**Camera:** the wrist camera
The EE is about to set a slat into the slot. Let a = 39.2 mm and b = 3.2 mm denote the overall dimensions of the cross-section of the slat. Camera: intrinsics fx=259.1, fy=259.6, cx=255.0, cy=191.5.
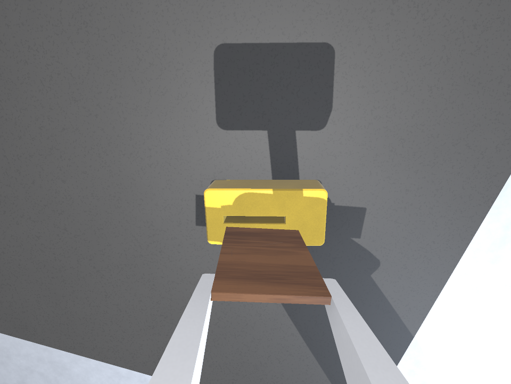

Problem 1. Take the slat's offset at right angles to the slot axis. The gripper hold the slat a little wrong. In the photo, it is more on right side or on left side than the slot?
Right side
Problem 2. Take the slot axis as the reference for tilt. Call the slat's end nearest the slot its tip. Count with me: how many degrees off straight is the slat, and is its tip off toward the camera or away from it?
3.1 degrees, away from the camera.
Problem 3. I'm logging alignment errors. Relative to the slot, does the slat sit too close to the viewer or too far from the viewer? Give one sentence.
It sits too close to the viewer.
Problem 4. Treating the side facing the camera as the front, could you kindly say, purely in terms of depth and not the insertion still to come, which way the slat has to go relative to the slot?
Toward the back
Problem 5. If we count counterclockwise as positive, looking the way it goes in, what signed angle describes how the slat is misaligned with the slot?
-4.2°
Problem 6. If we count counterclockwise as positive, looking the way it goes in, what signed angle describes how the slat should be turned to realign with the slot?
4.2°
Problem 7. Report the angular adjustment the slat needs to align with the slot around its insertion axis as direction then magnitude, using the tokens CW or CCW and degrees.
CCW 4.2
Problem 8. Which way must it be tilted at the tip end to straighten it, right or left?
right
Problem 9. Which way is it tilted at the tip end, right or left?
left
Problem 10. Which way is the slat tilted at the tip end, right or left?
Left
